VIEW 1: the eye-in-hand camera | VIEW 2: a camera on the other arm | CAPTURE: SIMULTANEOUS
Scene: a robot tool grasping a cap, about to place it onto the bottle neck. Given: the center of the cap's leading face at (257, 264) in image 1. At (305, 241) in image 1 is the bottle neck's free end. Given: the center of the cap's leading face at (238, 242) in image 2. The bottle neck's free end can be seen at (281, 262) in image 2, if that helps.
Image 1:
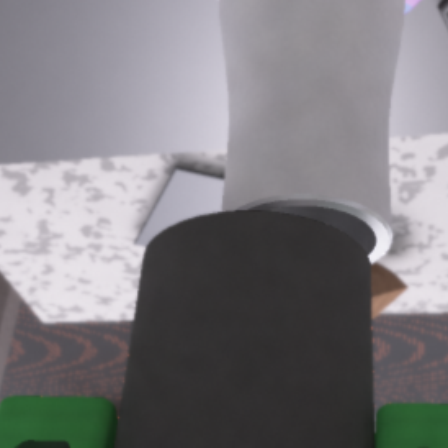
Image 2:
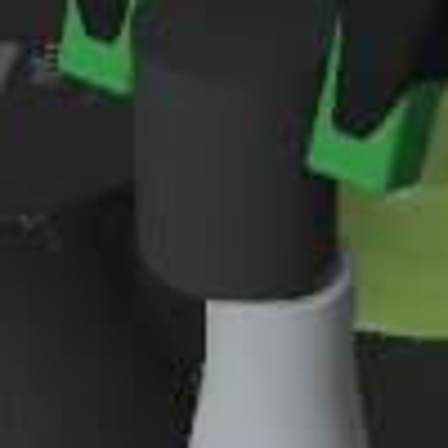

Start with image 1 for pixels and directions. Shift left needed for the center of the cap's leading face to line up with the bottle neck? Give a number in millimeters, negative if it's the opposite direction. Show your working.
Leading end at (257, 264), bottle neck at (305, 241)
Gap along the axis ≈ 1.9 mm
Pushed straight on, it lands at (258, 248)
Its miss has a component of 46.3 px left
Scale that way ≈ 9.66 px/mm
Offset = 46.3 / 9.66 = 4.8 mm
Answer: -4.8
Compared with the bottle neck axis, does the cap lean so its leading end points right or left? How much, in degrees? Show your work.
Leading end at (257, 264)
10 mm back along its center line: (251, 361)
If it were straight, that would be at (251, 361)
The difference has a component of 0.0 px left
At about 10.43 px/mm, that's 0.0 / 10.43 = 0.0 mm
Its rear end leans asin(0.0 / 10) = 0° that way
Answer: 0 degrees
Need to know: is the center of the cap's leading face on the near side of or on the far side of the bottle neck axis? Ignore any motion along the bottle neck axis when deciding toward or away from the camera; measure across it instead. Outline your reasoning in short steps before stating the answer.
Image 1: leading end at (257, 264), bottle neck at (305, 241)
Image 2: leading end at (238, 242), bottle neck at (281, 262)
Let g be the gap along the axis, d the offset away from image 1's camera, and s the offset to the right in image 1
s ≈ -4.8 mm
In image 1 it looks 2.5 mm out along the axis: 0.89 g + 0.46 d + 0.01 s = 2.5
In image 2 it looks 2.2 mm out along the axis: 0.8 g - 0.5 d - 0.35 s = 2.2
Solving: g = 1.9 mm, d = 1.9 mm
Answer: far side
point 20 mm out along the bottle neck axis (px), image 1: (299, 446)
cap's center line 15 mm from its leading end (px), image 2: (237, 135)
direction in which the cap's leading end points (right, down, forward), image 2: [-0.02, 0.69, 0.72]
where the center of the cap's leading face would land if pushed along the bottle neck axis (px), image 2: (238, 255)
